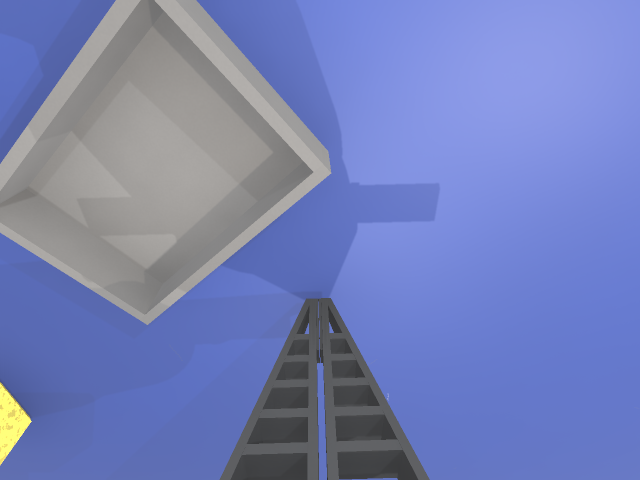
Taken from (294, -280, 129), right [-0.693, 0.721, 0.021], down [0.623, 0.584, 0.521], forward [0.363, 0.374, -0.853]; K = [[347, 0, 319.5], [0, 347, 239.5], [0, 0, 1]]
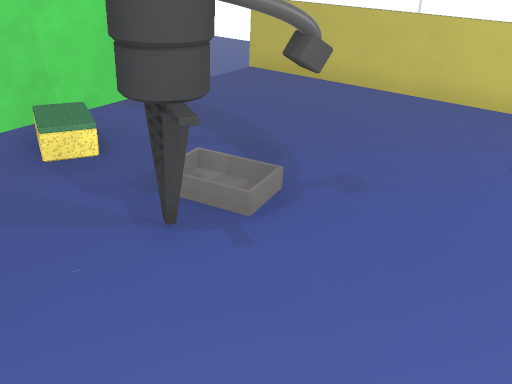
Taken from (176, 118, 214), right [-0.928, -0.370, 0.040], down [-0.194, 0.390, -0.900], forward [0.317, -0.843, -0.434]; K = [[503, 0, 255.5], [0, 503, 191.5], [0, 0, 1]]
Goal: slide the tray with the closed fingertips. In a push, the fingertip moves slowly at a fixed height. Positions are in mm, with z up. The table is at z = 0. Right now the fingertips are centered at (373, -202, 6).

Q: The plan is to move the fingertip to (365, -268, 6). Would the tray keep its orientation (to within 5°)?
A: Yes

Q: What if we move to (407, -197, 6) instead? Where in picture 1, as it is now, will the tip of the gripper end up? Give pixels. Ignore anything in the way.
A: (279, 346)

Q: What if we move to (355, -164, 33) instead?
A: (413, 371)

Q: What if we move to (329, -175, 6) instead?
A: (428, 280)

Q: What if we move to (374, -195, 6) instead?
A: (327, 314)
